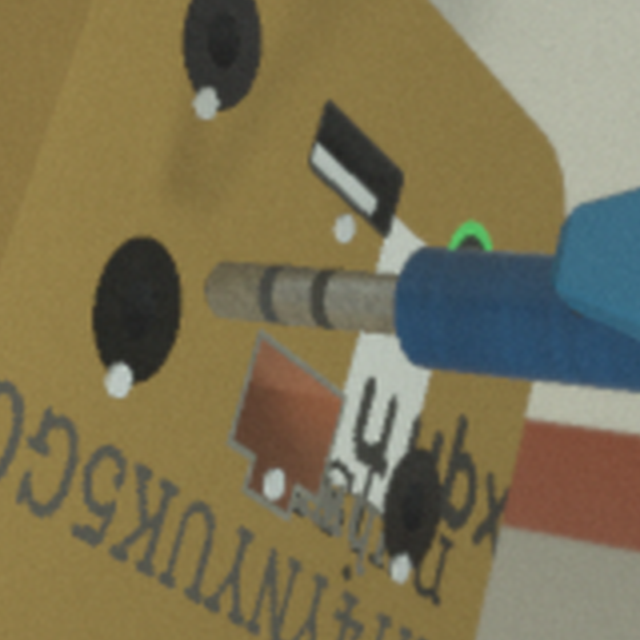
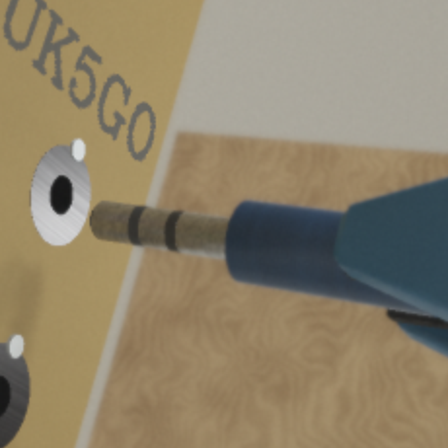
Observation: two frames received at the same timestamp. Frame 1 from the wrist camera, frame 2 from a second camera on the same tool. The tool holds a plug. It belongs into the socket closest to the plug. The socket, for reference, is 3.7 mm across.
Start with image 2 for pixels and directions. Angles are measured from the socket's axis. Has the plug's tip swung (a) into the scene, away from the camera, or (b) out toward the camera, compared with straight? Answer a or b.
b

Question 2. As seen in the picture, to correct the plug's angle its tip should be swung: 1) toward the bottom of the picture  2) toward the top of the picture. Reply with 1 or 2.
1

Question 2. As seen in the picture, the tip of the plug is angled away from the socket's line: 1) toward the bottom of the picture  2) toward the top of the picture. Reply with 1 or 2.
2

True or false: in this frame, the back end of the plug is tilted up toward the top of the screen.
False

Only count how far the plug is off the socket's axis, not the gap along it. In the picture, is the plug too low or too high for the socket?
It's too low in the picture.

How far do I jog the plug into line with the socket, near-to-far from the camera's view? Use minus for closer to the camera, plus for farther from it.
+1.1 mm

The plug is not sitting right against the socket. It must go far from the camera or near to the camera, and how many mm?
Far from the camera, by 1.1 mm.

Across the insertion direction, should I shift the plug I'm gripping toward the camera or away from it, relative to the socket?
I should shift it away from the camera.
